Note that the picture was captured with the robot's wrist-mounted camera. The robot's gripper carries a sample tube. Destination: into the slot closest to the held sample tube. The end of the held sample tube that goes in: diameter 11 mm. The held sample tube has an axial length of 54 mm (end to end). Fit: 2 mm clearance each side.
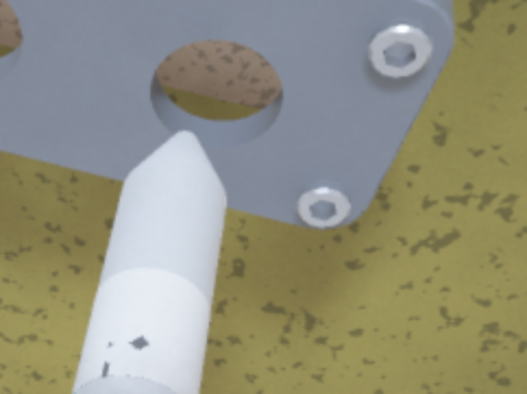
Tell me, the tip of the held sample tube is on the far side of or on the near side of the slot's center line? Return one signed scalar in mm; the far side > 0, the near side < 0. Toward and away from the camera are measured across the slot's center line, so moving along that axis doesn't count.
1.2
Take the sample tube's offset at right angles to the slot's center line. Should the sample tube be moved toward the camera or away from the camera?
toward the camera
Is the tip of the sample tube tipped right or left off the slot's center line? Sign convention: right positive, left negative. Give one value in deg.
0.0
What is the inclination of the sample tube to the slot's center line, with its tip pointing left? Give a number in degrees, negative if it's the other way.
0.0
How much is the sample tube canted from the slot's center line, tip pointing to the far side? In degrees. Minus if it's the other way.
2.6
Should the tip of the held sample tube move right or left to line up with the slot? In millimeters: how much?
2.4 mm right
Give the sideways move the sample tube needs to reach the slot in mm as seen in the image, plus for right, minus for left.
+2.4 mm
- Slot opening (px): (215, 96)
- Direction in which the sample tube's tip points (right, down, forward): [0.20, -0.75, 0.63]
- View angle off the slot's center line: 37.9°
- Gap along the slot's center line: 7.0 mm
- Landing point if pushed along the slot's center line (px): (192, 101)
